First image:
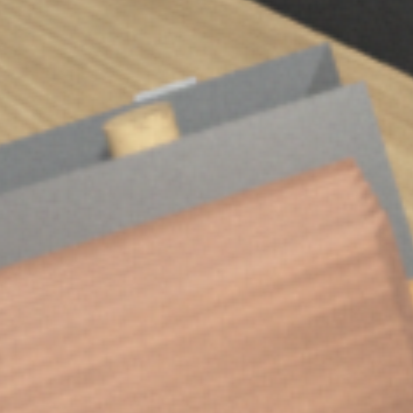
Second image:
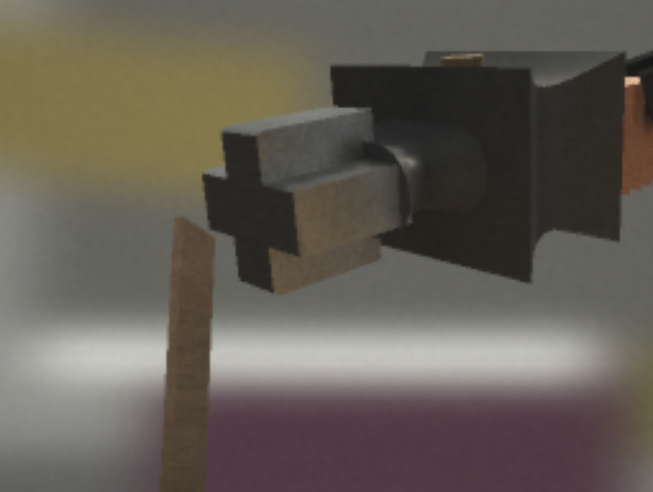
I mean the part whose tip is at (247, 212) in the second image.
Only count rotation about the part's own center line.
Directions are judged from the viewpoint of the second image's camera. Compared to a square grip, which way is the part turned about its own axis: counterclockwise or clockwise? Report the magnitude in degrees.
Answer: 19.5 deg clockwise

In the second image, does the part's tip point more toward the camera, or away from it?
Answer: toward
